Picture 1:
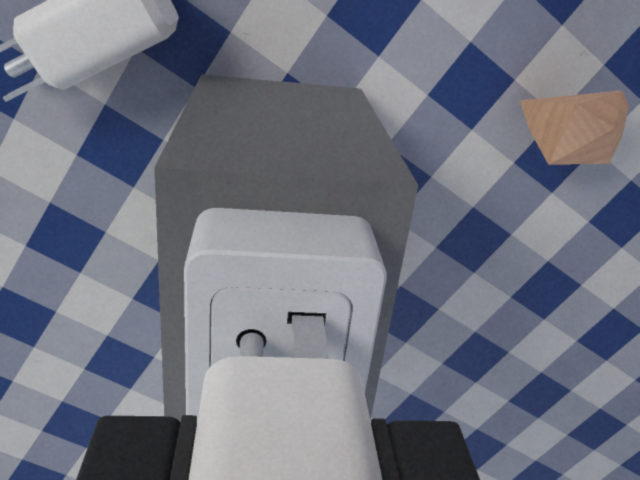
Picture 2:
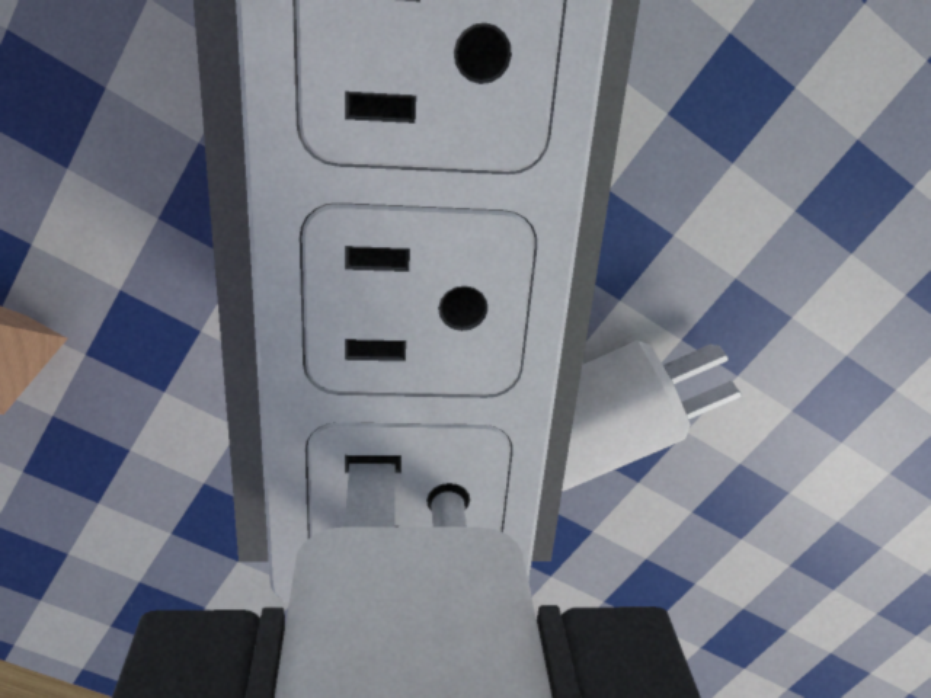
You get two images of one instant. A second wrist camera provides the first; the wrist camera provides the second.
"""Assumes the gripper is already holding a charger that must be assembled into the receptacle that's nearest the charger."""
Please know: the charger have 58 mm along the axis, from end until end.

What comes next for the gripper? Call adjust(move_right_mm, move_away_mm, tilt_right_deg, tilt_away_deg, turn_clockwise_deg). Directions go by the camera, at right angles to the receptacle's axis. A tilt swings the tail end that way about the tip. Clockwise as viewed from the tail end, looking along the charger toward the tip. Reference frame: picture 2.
adjust(0.1, -0.3, 0, 0, 0)
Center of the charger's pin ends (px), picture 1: (280,341)
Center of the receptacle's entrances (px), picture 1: (279,342)
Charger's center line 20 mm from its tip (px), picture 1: (281,413)
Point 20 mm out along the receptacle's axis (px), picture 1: (280,413)
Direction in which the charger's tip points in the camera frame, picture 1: [-0.08, -0.48, 0.88]
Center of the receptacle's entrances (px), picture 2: (408,500)
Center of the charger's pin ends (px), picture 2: (407,502)
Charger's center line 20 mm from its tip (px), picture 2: (409,607)
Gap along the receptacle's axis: 0.2 mm
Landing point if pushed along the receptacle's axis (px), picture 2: (407,501)
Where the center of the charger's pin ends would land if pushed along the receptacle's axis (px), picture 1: (280,340)
